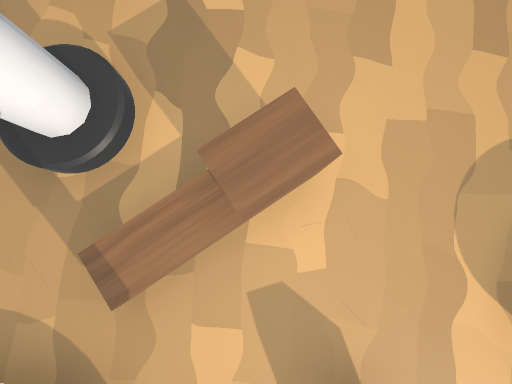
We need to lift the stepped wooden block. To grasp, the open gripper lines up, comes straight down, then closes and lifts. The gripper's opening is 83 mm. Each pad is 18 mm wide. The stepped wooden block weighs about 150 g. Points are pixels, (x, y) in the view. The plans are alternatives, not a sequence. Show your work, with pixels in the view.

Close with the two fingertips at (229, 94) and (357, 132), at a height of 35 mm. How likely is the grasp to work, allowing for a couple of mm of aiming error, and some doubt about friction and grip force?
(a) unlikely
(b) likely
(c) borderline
Way in: clear.
The fingers overlap it by 28 mm from their tips.
They meet a corner or a slope.
That's too steep for friction to hold.
Answer: a

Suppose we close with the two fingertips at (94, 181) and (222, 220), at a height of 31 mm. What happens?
Way in: a finger hits the stepped wooden block at (239, 209).
Answer: A finger hits the stepped wooden block on the way in.

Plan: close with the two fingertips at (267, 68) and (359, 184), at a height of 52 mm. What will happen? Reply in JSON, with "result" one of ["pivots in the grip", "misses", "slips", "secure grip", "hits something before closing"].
Way in: clear.
The fingers overlap it by 11 mm from their tips.
Width at the pads: 43 mm
Once gripped, the pads press on it head-on.
Weight: about 150 g
Center of mass: (232, 188), 54 mm horizontally from the middle of where it's gripped
The pads can hold that.
Answer: {"result": "secure grip"}

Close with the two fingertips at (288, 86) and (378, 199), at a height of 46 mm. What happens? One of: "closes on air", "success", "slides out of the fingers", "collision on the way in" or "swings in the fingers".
Way in: clear.
The fingers overlap it by 17 mm from their tips.
Width at the pads: 43 mm
Once gripped, the pads press on it head-on.
Weight: about 150 g
Center of mass: (232, 188), 56 mm horizontally from the middle of where it's gripped
The pads can hold that.
Answer: success

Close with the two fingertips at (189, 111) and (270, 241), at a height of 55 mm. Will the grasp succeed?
Way in: clear.
The fingers overlap it by 8 mm from their tips.
Width at the pads: 43 mm
Once gripped, the pads press on it head-on.
Weight: about 150 g
Center of mass: (232, 188), 1 mm horizontally from the middle of where it's gripped
The pads can hold that.
Answer: Yes.
